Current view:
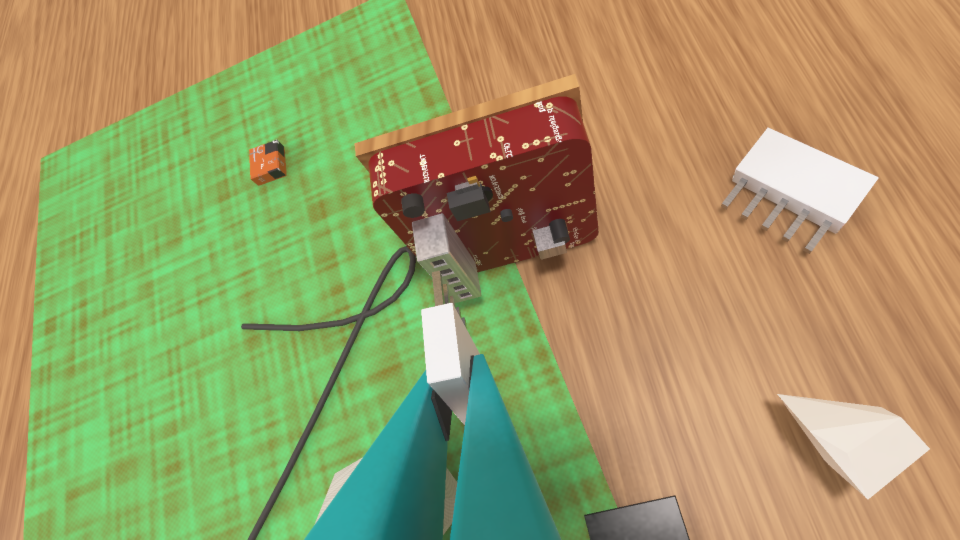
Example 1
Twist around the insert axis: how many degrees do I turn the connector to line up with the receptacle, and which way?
3°, counterclockwise

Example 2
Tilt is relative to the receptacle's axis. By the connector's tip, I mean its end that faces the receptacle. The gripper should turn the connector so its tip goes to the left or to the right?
So the tip goes to the left.

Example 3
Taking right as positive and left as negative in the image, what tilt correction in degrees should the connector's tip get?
-2°

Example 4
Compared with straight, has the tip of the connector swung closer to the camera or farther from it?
farther

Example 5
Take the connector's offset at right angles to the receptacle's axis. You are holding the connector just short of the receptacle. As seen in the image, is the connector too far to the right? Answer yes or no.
No

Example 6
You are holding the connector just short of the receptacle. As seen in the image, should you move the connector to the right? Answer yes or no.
Yes

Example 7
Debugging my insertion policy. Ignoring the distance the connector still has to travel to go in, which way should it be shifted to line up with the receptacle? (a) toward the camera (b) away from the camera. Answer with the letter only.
b
